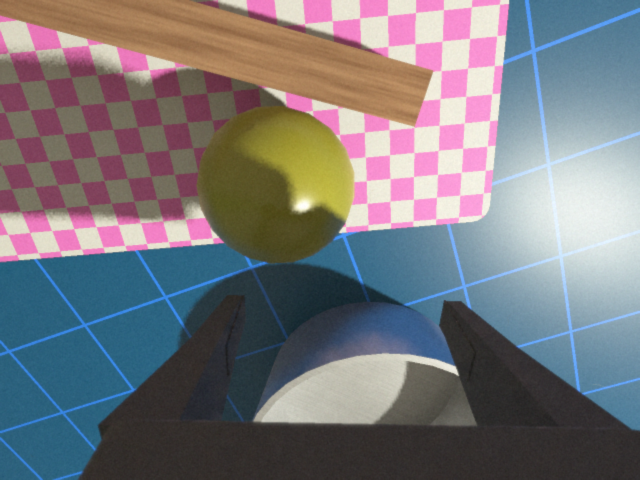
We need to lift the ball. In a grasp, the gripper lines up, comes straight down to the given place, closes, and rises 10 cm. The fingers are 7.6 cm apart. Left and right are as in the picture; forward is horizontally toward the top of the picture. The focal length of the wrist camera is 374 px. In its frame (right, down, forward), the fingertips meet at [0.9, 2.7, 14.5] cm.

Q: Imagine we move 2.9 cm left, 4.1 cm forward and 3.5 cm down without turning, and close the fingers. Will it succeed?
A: Yes

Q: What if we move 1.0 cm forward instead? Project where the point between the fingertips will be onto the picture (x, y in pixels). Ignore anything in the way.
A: [344, 287]

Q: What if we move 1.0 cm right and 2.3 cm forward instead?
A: [371, 257]
